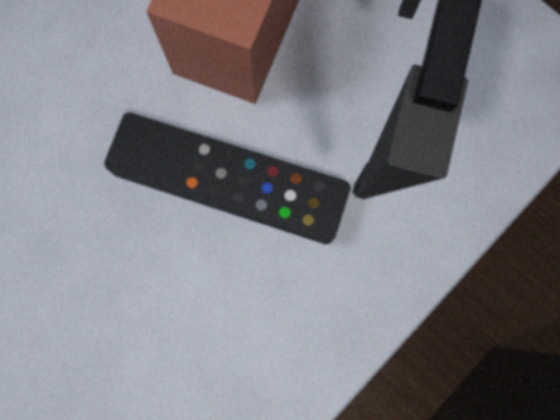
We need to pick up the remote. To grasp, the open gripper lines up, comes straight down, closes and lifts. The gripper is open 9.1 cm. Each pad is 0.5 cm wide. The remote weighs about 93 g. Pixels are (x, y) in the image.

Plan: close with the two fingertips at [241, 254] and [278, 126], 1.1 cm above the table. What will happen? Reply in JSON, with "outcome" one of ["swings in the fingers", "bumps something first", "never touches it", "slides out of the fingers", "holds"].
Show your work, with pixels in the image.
Way in: clear.
The fingers overlap it by 0.6 cm from their tips.
Width at the pads: 4.2 cm
Once gripped, the pads press on it head-on.
Weight: about 93 g
Center of mass: [228, 178], 2.4 cm horizontally from the middle of where it's gripped
The pads can hold that.
Answer: {"outcome": "holds"}
